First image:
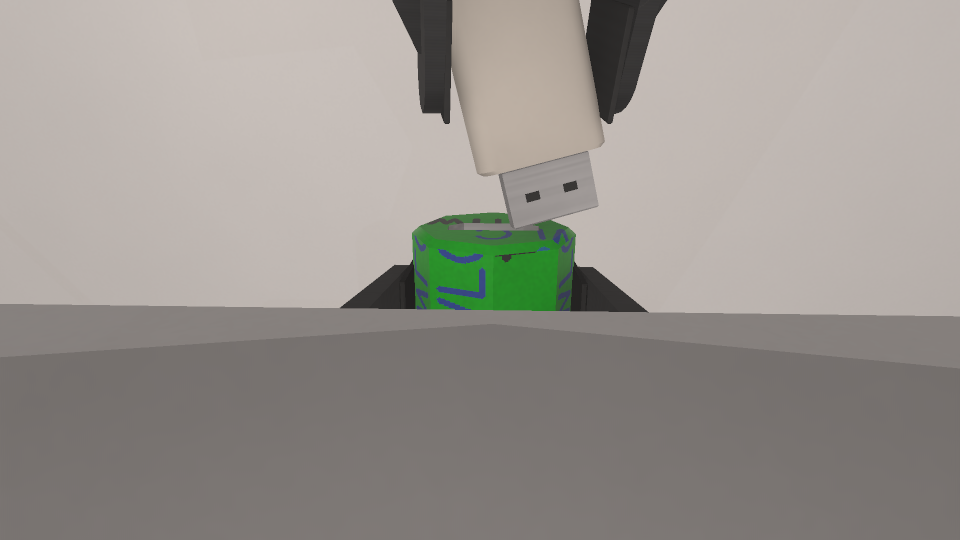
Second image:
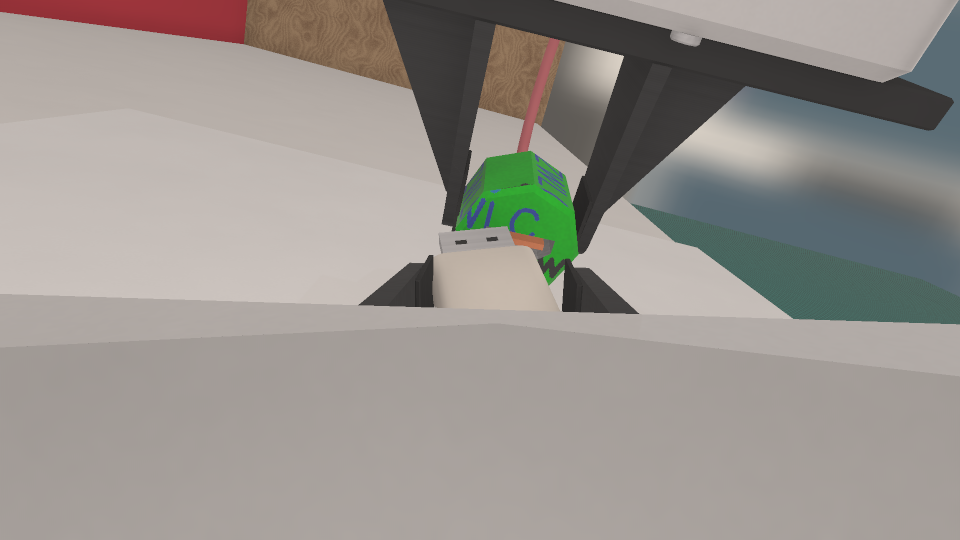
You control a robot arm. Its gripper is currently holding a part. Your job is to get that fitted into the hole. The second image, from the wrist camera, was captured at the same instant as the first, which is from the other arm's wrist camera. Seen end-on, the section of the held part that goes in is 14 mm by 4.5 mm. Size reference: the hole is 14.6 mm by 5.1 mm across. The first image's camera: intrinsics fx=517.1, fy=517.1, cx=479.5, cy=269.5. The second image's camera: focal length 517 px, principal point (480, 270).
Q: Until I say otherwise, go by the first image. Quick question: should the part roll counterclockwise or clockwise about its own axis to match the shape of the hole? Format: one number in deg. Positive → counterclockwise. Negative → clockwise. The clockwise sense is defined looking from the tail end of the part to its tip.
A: -12.2

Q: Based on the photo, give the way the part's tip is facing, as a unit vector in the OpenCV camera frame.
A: [0.24, 0.94, 0.24]

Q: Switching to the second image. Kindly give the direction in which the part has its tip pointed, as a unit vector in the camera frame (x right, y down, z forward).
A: [-0.18, -0.61, 0.77]

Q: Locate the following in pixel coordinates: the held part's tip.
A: (473, 237)

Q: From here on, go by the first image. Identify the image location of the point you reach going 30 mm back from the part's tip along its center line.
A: (510, 19)

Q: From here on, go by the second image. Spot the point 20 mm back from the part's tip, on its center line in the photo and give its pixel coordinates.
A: (492, 302)

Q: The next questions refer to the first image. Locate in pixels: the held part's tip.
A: (552, 216)

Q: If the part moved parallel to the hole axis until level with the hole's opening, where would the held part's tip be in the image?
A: (552, 227)

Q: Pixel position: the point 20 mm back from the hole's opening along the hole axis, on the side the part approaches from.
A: (495, 96)

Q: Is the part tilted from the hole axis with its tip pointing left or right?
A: Right

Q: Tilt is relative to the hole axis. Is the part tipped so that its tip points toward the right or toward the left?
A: Its tip points toward the right.

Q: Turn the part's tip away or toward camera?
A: away

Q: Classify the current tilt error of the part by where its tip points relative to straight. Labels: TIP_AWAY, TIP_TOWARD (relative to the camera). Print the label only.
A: TIP_TOWARD

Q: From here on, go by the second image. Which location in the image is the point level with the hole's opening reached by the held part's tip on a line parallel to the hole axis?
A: (473, 233)

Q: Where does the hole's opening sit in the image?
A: (517, 244)

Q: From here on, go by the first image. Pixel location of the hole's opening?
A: (493, 226)
